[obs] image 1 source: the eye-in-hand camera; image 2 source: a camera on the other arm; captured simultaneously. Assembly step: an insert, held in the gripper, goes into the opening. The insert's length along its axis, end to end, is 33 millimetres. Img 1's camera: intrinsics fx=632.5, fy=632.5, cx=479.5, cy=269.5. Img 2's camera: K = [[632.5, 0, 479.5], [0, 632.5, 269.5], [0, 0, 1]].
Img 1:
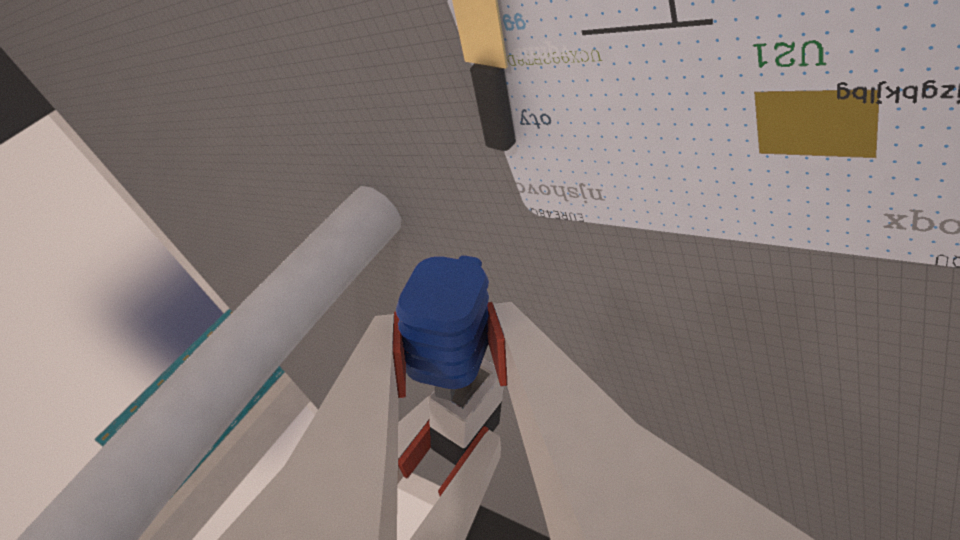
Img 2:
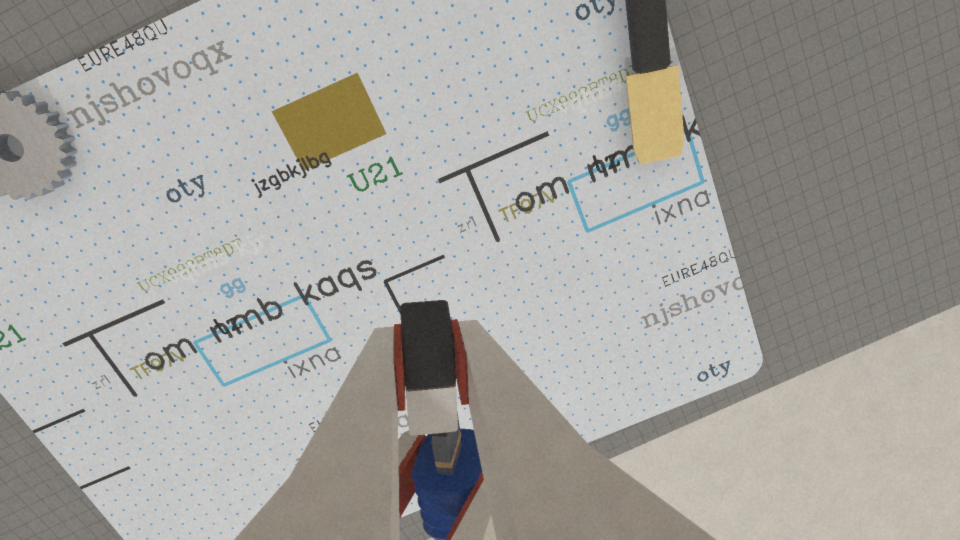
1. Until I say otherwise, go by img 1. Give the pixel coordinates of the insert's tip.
(450, 384)
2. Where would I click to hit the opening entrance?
(467, 383)
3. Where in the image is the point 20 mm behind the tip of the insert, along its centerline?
(446, 329)
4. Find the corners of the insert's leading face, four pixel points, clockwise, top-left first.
(449, 368), (462, 371), (451, 401), (437, 397)
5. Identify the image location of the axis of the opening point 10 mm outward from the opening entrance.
(468, 360)
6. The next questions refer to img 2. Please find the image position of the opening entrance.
(431, 409)
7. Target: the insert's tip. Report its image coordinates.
(444, 422)
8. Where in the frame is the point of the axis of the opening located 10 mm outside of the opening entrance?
(433, 439)
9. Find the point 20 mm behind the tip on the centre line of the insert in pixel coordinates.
(453, 477)
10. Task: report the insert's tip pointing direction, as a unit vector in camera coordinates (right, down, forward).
[-0.10, -0.86, -0.51]
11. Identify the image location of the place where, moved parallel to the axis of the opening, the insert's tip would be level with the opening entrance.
(443, 417)
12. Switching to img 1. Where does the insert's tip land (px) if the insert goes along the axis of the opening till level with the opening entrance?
(450, 387)
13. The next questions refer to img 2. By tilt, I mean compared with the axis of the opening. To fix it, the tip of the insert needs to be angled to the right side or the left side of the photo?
It needs to be angled to the right side.
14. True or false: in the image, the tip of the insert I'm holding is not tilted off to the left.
False
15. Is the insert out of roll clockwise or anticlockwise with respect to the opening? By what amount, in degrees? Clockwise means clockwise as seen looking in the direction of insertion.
19° anticlockwise
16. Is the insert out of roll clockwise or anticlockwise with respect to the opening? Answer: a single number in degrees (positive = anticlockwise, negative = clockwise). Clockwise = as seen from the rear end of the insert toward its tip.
+19
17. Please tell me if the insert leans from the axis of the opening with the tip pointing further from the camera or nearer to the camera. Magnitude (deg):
3° nearer
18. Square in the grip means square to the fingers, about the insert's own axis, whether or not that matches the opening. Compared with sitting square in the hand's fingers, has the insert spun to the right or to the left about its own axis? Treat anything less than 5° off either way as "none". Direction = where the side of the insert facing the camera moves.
Right
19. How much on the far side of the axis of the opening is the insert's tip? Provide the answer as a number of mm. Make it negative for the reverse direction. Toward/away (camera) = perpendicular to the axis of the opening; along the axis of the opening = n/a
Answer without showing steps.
-3
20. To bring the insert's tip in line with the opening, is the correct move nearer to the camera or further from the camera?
Further
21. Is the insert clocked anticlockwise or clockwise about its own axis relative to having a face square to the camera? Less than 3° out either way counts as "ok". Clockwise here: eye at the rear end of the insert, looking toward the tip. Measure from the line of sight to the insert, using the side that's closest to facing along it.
Anticlockwise
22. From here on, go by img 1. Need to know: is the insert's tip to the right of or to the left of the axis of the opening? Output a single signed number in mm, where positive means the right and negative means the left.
-4
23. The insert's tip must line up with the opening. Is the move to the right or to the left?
Right
